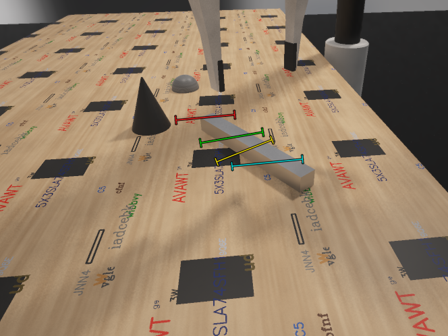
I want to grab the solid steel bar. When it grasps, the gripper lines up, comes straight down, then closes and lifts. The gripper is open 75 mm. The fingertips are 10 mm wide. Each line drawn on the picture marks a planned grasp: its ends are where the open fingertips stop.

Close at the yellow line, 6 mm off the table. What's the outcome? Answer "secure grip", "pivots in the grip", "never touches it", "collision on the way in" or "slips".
secure grip
